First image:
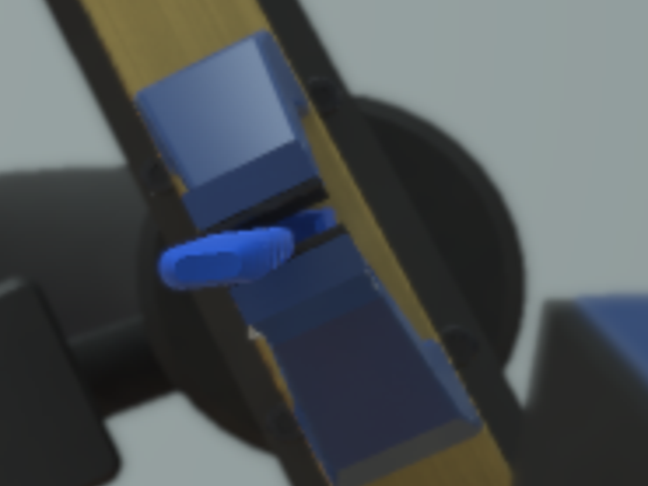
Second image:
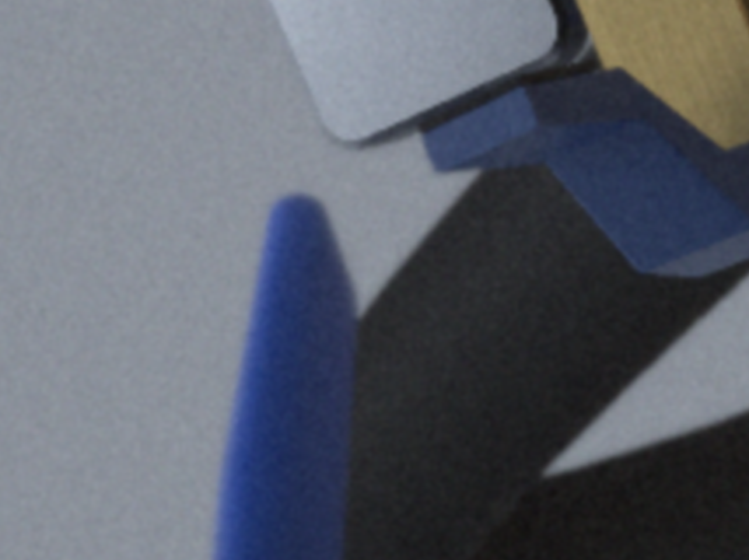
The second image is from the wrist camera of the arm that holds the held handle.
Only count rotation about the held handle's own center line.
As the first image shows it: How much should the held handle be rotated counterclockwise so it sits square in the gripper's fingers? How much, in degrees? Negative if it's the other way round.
19

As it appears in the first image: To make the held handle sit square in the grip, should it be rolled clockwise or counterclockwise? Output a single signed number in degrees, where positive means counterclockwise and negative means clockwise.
19

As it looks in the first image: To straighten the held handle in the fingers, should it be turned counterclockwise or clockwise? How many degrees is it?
counterclockwise, 19°

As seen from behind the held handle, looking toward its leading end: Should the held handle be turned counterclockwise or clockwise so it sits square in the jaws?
clockwise
